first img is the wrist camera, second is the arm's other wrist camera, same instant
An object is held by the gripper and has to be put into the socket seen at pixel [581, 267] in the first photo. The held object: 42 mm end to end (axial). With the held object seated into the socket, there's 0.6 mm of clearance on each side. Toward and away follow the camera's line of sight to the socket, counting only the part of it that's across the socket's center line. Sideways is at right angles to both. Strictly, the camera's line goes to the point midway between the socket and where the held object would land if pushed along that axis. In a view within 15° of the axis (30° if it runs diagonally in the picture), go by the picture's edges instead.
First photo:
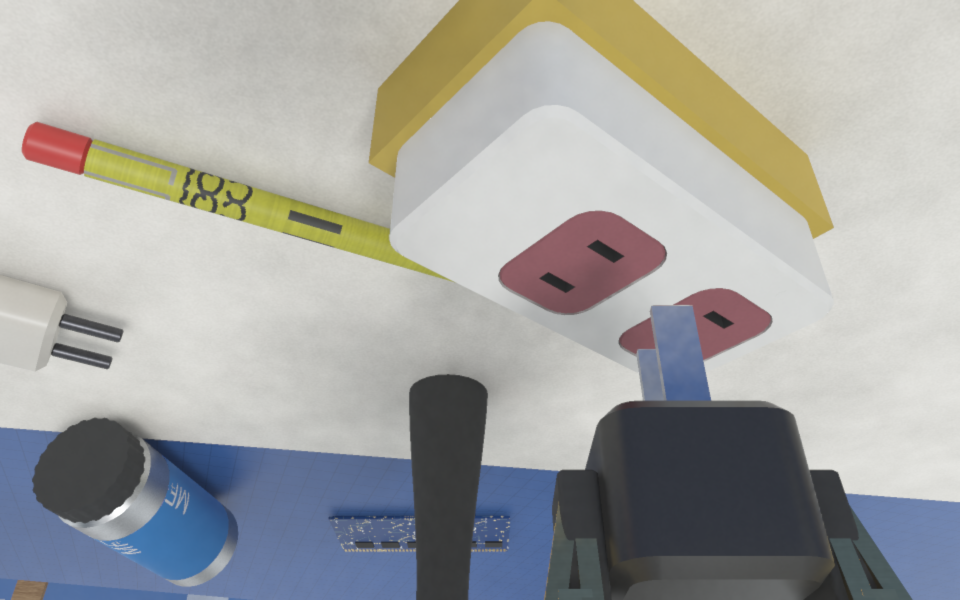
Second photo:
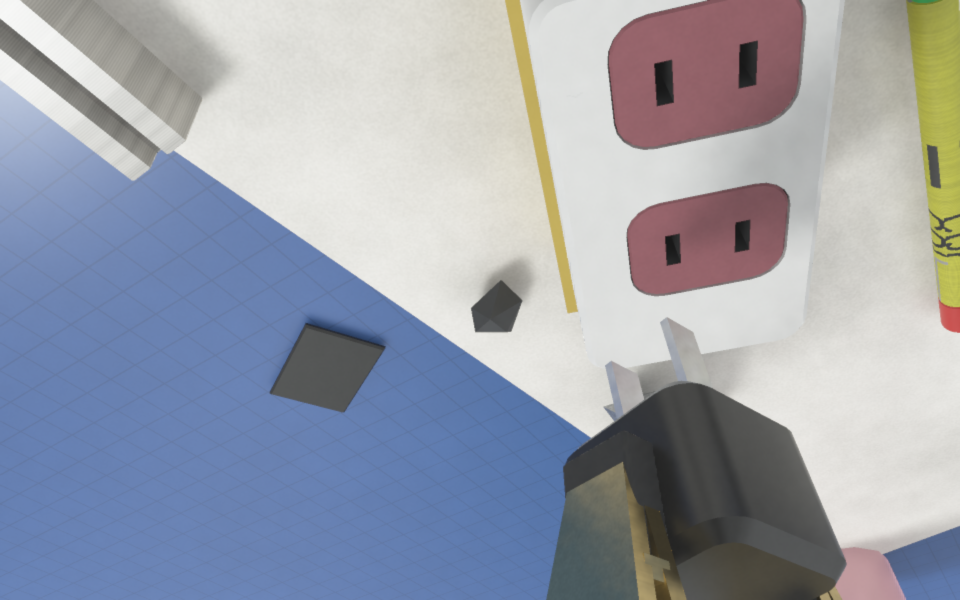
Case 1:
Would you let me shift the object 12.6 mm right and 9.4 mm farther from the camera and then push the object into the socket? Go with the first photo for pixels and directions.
Not yet. That move goes the wrong way. Roll the object 40° clockwise, as seen from its rear end. Move the object 12.6 mm left and 9.4 mm farther from the camera. Then push it straight in.
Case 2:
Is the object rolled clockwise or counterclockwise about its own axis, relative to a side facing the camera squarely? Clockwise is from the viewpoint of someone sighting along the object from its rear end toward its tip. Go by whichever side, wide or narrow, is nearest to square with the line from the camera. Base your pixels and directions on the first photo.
Clockwise
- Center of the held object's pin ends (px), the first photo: (662, 329)
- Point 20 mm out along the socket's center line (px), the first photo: (589, 357)
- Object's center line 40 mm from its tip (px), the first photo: (706, 587)
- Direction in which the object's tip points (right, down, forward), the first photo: [0.00, -0.80, 0.59]
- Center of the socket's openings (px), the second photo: (707, 243)
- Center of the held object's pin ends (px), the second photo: (647, 347)
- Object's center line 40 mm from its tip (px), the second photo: (714, 581)
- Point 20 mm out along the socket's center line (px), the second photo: (740, 321)
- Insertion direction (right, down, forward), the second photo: [-0.06, -0.69, 0.72]
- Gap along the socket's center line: 21.9 mm
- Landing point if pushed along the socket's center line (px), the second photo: (622, 259)
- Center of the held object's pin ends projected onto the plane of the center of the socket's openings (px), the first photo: (645, 226)
